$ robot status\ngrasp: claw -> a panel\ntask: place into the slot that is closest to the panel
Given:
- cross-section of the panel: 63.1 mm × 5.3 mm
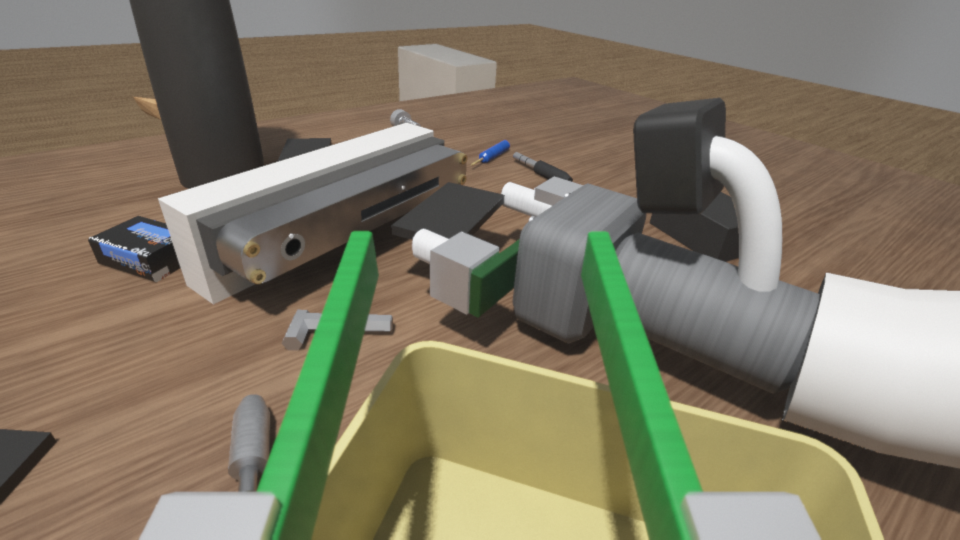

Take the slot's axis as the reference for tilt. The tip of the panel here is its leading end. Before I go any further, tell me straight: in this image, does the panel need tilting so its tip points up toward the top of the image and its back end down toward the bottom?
Yes
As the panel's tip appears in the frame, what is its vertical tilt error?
Tip tilted down
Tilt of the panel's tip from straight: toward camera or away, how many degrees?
Toward, 10°
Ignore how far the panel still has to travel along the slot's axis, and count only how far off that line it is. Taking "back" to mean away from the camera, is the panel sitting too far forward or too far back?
too far forward
